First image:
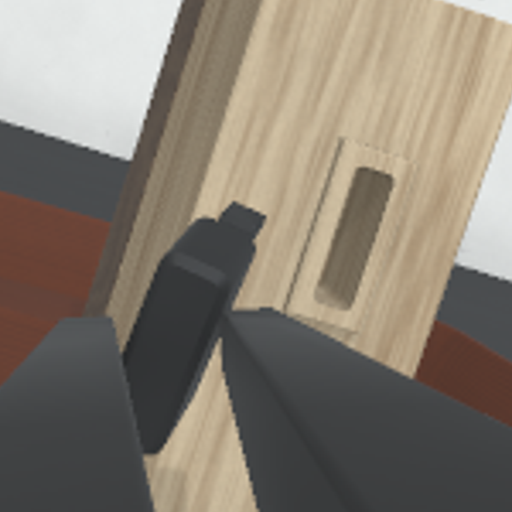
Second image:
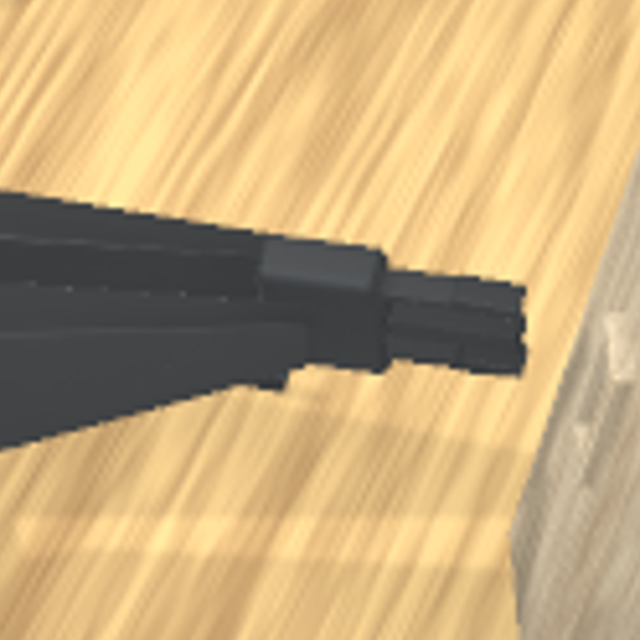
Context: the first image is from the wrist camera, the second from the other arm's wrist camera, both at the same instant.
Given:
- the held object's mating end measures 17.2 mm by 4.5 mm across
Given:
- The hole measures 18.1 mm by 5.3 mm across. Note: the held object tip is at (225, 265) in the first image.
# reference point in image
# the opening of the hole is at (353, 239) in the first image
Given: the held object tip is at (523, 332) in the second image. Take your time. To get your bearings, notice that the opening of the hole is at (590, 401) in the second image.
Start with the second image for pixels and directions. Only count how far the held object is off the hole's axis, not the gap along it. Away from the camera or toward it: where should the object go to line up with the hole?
Toward it
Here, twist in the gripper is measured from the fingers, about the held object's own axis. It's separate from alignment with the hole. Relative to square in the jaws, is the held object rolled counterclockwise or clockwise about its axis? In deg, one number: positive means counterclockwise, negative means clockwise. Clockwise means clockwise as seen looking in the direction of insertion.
-23
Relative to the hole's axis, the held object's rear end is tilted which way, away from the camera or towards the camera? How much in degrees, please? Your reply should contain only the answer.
19 degrees away
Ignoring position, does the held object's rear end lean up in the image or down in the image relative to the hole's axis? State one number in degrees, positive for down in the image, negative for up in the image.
-7
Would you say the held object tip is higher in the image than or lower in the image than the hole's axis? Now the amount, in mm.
8.5 mm higher
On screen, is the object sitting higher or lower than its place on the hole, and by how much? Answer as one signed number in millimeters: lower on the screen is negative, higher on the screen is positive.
+8.5 mm
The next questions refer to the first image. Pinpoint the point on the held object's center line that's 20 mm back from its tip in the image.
(191, 314)
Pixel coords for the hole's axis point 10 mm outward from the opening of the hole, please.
(373, 252)
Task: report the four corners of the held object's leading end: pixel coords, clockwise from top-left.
(232, 200), (267, 215), (219, 328), (185, 313)
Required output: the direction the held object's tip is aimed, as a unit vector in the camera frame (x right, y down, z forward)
[0.22, -0.27, 0.94]
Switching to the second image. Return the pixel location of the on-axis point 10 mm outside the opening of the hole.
(510, 400)
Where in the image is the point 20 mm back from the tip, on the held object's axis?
(375, 312)
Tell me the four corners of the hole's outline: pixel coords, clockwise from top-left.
(603, 340), (607, 376), (577, 459), (573, 424)
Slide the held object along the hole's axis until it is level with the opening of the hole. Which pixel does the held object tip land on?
(567, 333)
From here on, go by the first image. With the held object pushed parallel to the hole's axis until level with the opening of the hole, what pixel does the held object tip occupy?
(218, 257)
